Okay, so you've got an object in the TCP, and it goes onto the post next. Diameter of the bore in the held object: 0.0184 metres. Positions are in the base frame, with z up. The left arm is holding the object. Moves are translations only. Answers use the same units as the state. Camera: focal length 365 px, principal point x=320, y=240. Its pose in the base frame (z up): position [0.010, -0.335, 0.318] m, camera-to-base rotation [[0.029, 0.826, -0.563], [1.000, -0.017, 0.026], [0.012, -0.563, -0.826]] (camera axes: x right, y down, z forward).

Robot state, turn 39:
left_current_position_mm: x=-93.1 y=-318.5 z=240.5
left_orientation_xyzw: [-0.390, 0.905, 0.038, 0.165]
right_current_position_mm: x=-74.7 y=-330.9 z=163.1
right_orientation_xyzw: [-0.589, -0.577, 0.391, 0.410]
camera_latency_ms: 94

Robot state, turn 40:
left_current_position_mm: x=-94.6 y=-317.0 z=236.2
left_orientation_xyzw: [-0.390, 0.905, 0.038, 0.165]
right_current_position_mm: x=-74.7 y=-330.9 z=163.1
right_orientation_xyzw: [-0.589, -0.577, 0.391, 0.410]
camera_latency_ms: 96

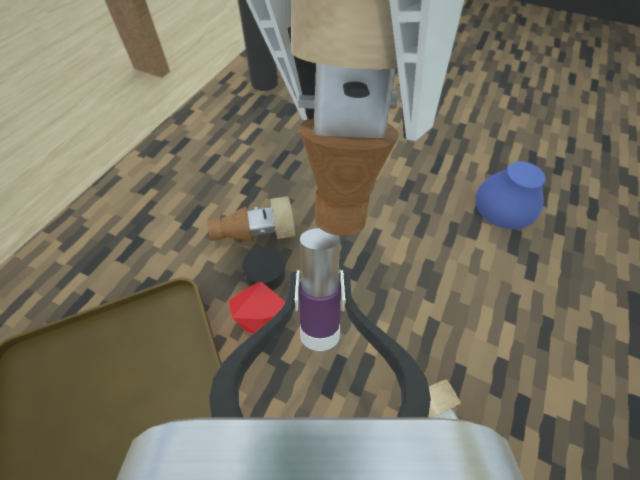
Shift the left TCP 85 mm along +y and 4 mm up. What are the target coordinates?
x=-94.6 y=-232.0 z=240.2

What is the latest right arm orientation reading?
[-0.589, -0.577, 0.391, 0.410]

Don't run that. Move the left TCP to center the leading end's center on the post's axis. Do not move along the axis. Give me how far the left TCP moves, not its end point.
x=2.6 y=-8.6 z=1.1
